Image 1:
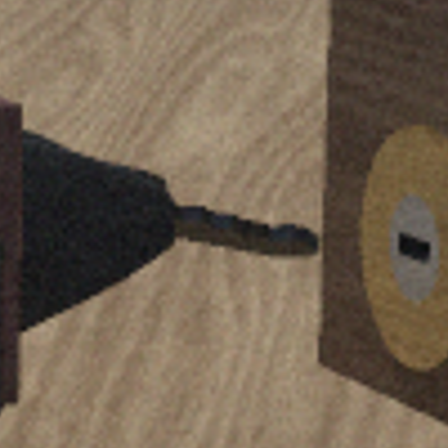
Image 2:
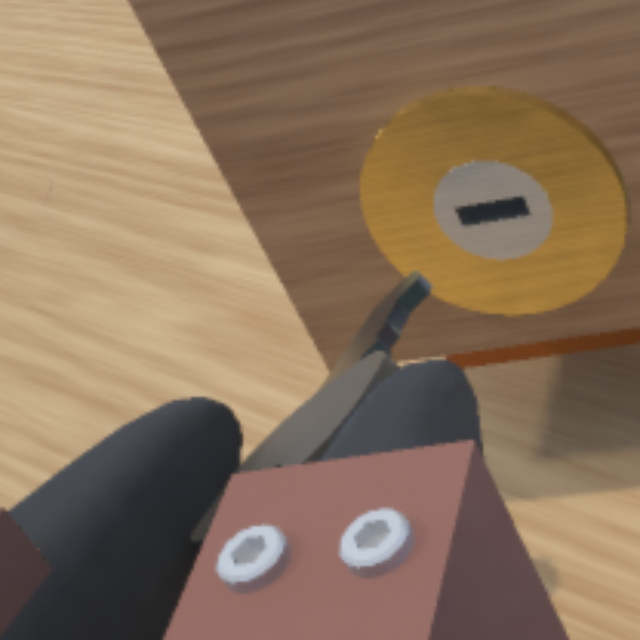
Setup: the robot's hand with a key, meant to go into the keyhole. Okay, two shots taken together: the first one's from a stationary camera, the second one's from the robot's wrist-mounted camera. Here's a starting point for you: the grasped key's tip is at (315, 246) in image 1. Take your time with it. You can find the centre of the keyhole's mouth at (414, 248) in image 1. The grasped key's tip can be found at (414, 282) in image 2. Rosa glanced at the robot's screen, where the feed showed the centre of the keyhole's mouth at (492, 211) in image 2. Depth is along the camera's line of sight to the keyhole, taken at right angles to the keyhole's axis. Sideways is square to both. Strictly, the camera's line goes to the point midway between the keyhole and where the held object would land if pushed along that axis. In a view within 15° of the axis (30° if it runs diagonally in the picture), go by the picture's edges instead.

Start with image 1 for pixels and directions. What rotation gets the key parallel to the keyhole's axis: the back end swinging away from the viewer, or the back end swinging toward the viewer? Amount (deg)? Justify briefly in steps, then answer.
If it were straight, the key would be seen about 65° from end-on
It's seen about 61° from end-on
Its back end leans 65 - 61 = 4° toward the viewer, so its tip points away from the viewer
Answer: Away, 4 degrees
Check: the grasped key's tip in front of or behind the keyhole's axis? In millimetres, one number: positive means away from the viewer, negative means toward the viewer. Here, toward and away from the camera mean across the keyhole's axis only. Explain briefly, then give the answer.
Image 1: tip at (315, 246), keyhole at (414, 248)
Image 2: tip at (414, 282), keyhole at (492, 211)
Let g be the gap along the axis, d the offset away from image 1's camera, and s the offset downward in image 1
s ≈ -0.8 mm
In image 1 it looks 12.5 mm out along the axis: 0.89 g + 0.45 d = 12.5
In image 2 it looks -5.6 mm across the axis (right is positive): -0.7 d + 0.71 s = -5.6
Solving: g = 10.4 mm, d = 7.2 mm
Answer: 7.2
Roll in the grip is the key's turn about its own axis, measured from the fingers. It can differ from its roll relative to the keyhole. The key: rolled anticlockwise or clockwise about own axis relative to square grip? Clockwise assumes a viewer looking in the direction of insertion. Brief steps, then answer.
Across its tip, its midline runs from (315, 238) to (315, 254)
Square in the fingers, that would run from (317, 238) to (313, 254)
So it's rolled about 27° anticlockwise
Answer: Anticlockwise
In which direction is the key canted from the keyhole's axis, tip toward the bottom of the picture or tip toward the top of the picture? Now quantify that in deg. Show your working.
Tip at (315, 246)
20 mm back along its center line: (177, 219)
If it were straight, that would be at (170, 253)
The difference has a component of 33.8 px toward the top of the picture
At about 8.08 px/mm, that's 33.8 / 8.08 = 4.2 mm
Its back end leans asin(4.2 / 20) = 12° that way, so its tip points toward the bottom of the picture
Answer: Down, 12 degrees
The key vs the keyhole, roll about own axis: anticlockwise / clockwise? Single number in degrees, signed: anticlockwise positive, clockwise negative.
26
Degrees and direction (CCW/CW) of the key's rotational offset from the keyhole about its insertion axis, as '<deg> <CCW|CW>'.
26 CCW
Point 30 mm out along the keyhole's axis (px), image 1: (196, 258)
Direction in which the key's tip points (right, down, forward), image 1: [0.87, 0.23, 0.43]
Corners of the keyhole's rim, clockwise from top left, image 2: (454, 207), (523, 195), (531, 215), (462, 226)
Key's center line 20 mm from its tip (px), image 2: (354, 374)
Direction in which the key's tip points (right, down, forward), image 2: [0.13, -0.39, 0.91]
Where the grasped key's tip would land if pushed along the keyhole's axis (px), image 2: (436, 225)
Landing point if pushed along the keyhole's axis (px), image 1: (388, 243)
